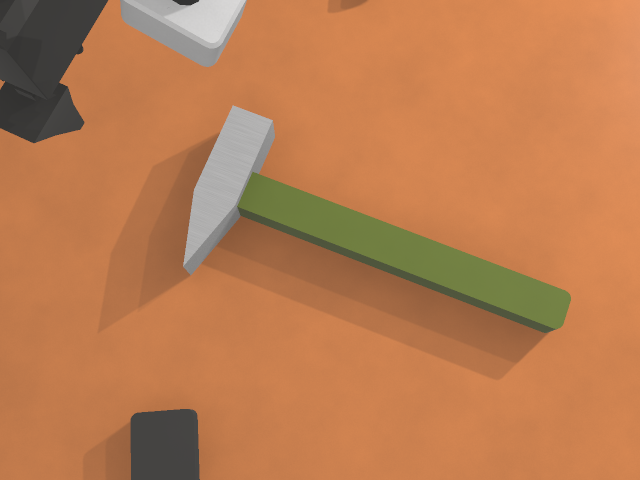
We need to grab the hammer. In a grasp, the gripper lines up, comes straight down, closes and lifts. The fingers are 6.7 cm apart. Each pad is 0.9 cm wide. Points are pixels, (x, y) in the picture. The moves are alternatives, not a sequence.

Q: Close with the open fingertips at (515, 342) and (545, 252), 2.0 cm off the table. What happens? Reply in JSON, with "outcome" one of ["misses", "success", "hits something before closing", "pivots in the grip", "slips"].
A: {"outcome": "pivots in the grip"}

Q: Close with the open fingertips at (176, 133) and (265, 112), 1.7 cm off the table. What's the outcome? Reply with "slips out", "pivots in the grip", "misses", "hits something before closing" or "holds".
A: slips out
